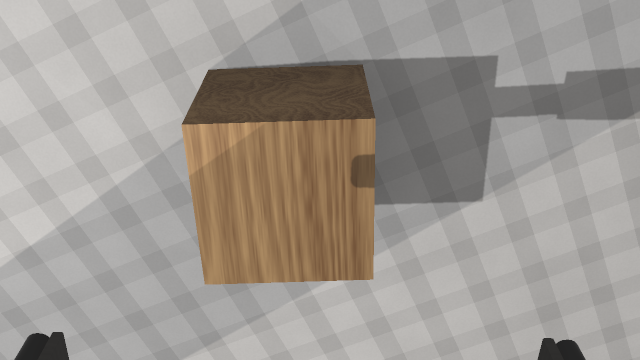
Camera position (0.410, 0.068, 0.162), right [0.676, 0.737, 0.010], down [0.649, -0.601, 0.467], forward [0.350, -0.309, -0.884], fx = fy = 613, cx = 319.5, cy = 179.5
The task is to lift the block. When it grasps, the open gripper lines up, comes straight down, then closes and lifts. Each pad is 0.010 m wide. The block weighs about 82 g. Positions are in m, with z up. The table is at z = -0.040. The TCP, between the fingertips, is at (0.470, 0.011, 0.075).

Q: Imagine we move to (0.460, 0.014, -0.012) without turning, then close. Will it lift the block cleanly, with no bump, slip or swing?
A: Yes.

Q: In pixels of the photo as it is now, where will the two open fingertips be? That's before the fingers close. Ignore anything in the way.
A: (150, 122) and (438, 128)

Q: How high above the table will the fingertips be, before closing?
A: 0.028 m
